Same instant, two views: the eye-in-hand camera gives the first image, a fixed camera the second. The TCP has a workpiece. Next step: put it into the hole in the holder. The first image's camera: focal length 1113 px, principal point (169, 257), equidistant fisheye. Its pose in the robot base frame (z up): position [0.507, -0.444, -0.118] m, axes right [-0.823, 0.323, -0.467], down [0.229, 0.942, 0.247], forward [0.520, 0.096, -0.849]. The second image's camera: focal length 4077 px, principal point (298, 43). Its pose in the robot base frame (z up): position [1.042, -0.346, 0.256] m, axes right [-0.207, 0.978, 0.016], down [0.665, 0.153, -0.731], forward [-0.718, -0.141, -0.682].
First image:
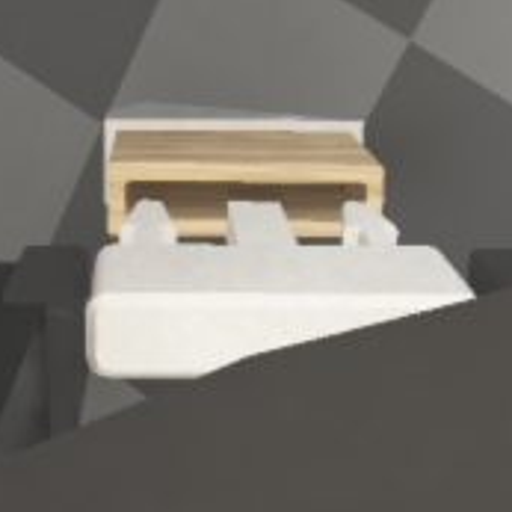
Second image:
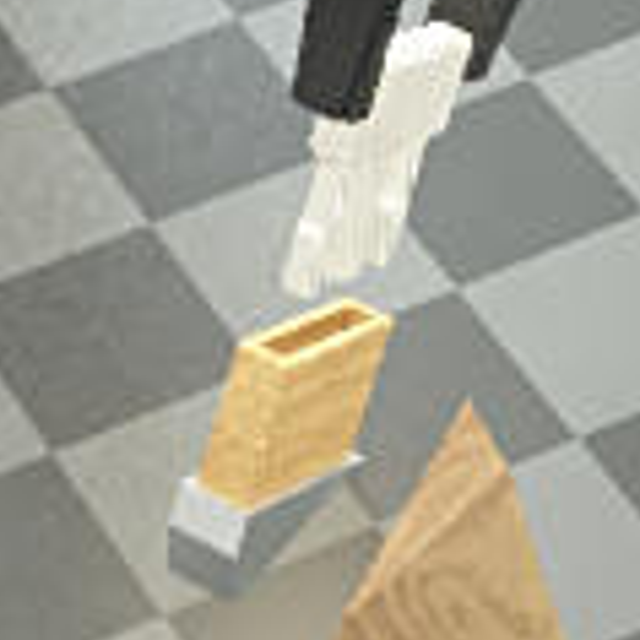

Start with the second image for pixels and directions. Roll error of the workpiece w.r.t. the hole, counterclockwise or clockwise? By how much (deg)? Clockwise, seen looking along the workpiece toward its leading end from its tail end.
0°
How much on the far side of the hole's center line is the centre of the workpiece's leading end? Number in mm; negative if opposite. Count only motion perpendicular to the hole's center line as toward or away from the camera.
0.0
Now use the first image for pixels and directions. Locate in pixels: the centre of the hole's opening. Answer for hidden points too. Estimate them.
(246, 201)
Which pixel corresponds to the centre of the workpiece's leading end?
(252, 220)
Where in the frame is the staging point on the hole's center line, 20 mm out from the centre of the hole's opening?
(258, 240)
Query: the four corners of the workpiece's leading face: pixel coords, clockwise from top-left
(136, 200), (367, 202), (365, 240), (136, 239)
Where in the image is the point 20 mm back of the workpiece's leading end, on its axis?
(266, 266)
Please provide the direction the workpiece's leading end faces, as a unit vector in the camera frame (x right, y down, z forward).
[-0.01, -0.28, 0.96]
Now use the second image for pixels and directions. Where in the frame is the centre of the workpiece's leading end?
(335, 275)
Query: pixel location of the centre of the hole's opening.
(318, 330)
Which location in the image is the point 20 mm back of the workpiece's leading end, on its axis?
(368, 168)
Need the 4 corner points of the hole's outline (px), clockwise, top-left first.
(256, 344), (350, 304), (377, 317), (284, 358)
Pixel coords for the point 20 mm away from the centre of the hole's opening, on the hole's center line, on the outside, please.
(351, 225)
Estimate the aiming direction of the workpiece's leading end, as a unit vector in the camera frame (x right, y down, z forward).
[-0.28, 0.91, 0.31]
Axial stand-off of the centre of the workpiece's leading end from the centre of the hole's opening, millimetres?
10.6 mm
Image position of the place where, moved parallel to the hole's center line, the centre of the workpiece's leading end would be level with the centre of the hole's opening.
(318, 330)
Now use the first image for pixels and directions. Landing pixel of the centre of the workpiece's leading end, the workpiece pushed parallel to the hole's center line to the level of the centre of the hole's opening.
(246, 201)
